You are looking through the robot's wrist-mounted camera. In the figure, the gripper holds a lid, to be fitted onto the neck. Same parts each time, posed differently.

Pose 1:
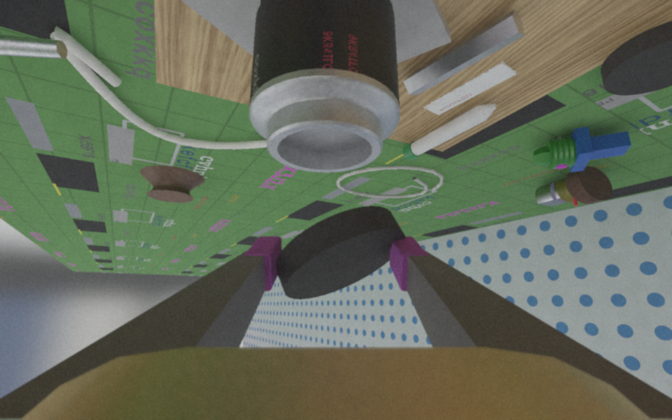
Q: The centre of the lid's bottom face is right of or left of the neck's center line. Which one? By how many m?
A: 0.005 m right

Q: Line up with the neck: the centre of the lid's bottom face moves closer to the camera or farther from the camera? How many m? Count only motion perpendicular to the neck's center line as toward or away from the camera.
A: 0.006 m closer

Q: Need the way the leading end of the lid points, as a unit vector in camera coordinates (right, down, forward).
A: [-0.41, -0.79, 0.46]

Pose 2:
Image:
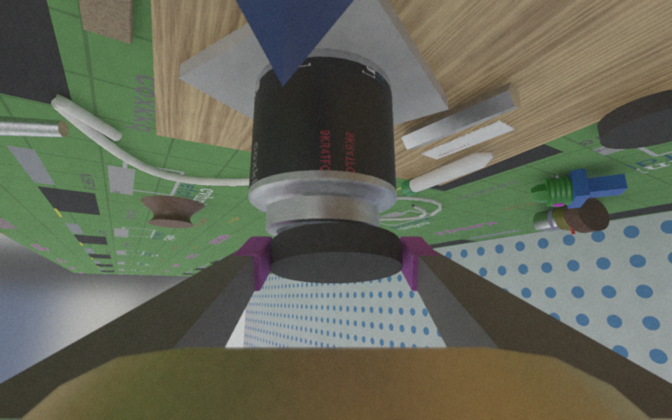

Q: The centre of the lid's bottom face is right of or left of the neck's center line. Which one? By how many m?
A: 0.006 m right

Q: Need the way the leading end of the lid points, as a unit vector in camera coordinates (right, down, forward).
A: [-0.01, -0.92, 0.39]

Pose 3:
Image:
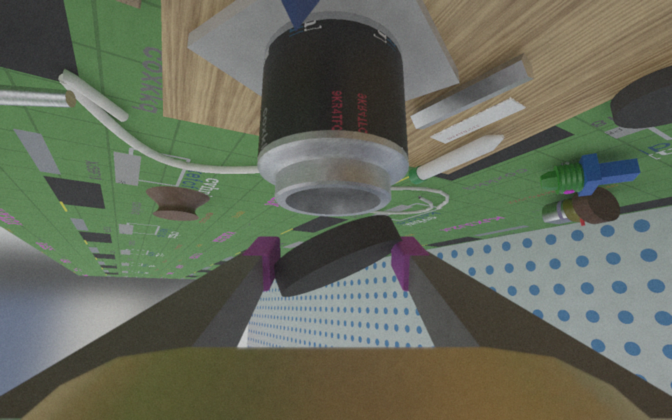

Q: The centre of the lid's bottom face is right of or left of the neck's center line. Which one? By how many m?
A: 0.000 m

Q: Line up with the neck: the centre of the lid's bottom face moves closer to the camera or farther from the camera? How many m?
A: 0.000 m

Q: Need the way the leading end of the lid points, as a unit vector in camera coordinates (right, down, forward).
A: [-0.40, -0.86, 0.30]

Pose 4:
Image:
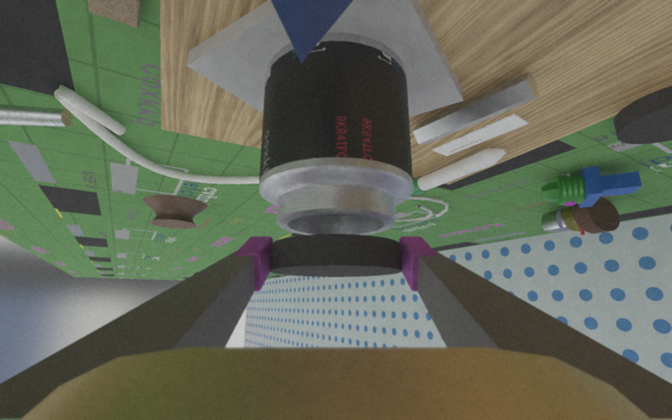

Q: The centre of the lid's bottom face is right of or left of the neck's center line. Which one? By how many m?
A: 0.000 m

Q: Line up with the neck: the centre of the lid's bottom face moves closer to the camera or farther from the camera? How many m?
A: 0.000 m

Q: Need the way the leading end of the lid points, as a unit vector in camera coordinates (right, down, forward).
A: [0.00, -0.97, 0.26]

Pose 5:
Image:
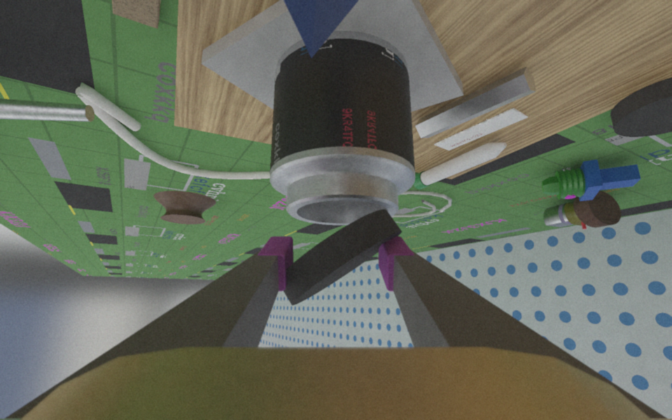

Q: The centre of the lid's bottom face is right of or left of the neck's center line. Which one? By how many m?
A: 0.004 m left

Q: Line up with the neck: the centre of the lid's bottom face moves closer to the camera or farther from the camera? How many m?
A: 0.007 m farther

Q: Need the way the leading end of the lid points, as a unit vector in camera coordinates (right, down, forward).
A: [-0.55, -0.80, 0.23]

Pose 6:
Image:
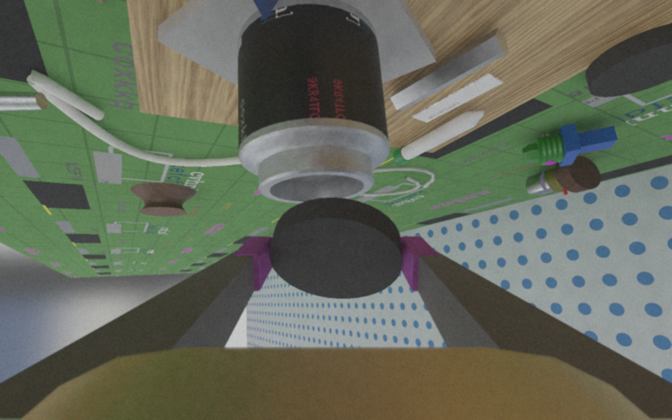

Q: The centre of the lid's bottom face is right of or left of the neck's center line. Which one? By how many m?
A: 0.007 m right

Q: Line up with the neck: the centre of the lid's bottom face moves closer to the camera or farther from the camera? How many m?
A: 0.000 m

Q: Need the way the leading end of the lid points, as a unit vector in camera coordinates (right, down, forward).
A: [0.08, -0.71, 0.70]

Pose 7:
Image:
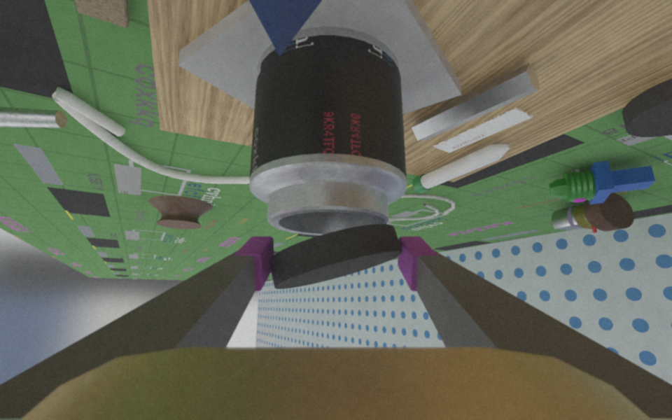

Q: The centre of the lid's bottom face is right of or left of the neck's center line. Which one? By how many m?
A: 0.002 m right

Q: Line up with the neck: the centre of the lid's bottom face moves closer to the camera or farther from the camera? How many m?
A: 0.003 m closer

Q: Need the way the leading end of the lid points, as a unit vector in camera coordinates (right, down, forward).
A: [-0.26, -0.93, 0.27]

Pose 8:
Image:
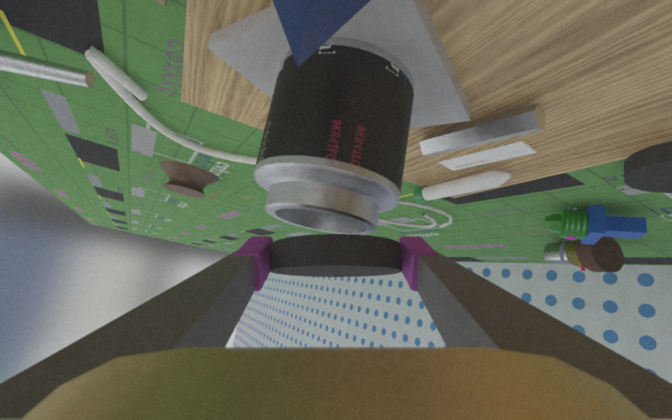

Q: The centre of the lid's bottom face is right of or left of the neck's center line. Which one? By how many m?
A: 0.009 m right

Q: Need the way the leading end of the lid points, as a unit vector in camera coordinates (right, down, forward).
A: [0.00, -0.97, 0.26]
